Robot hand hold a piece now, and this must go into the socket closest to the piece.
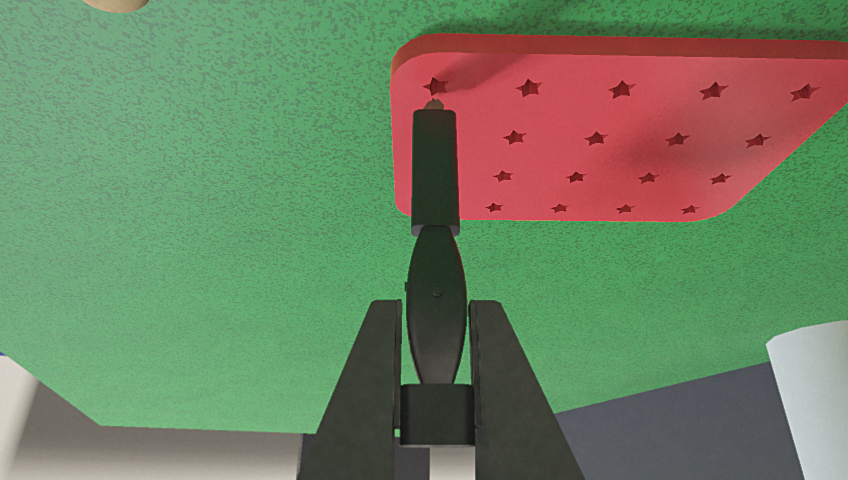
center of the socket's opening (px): (436, 86)
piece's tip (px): (434, 101)
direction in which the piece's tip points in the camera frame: [0.00, -0.89, 0.45]
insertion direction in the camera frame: [0.00, -0.90, 0.44]
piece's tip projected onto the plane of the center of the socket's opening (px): (433, 94)
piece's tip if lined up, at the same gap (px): (436, 93)
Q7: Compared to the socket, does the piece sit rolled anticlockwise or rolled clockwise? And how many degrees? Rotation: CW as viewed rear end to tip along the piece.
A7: 0°
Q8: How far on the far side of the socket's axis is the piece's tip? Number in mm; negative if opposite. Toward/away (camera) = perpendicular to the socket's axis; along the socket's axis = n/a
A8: 2.8
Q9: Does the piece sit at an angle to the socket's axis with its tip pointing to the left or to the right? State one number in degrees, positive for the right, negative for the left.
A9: 0
